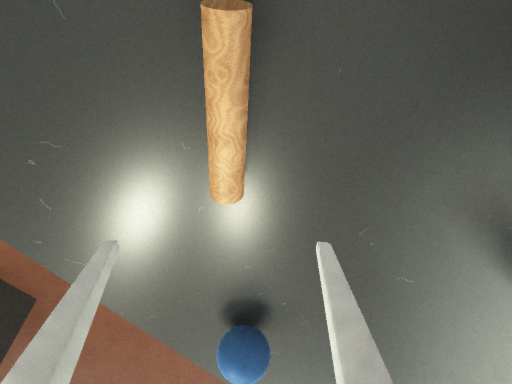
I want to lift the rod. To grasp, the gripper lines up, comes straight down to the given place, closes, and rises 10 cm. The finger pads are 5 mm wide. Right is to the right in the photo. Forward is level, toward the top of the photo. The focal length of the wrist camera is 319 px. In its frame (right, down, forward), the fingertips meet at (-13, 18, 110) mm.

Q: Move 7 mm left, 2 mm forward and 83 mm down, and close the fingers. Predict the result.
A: It's held firmly, and lifts cleanly.

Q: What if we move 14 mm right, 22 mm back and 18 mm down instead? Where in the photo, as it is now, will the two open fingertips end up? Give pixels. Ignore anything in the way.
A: (178, 244) and (336, 245)

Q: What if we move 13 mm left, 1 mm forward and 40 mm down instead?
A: (117, 169) and (274, 170)
